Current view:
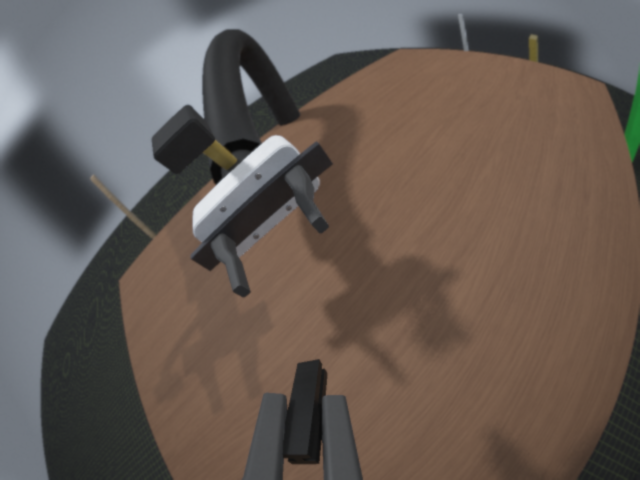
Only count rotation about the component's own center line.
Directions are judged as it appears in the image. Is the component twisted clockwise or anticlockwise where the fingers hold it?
anticlockwise
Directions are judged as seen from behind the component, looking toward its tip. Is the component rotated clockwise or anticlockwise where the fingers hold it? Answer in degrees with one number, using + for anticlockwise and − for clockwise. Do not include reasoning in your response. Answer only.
24.5
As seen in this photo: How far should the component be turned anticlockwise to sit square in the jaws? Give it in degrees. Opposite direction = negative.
-24.5
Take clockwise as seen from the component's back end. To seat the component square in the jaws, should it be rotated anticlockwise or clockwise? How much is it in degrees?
clockwise, 24.5°
